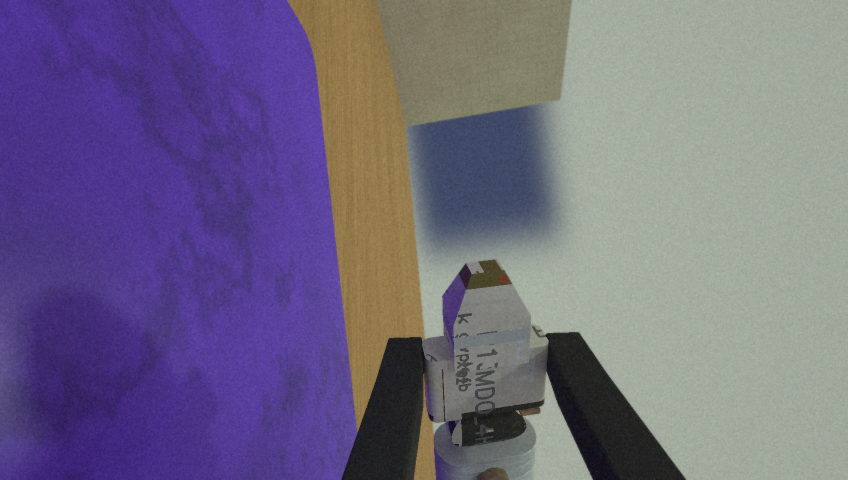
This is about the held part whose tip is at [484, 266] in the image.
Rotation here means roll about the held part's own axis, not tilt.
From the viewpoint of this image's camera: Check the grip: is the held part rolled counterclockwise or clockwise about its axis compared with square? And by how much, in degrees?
Counterclockwise, 9 deg

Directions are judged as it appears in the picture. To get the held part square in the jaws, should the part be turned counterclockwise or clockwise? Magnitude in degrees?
Clockwise, 9 deg

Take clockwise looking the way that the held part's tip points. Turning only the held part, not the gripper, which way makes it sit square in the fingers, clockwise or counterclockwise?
Counterclockwise

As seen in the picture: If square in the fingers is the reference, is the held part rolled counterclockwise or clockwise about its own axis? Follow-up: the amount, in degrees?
Counterclockwise, 9 deg
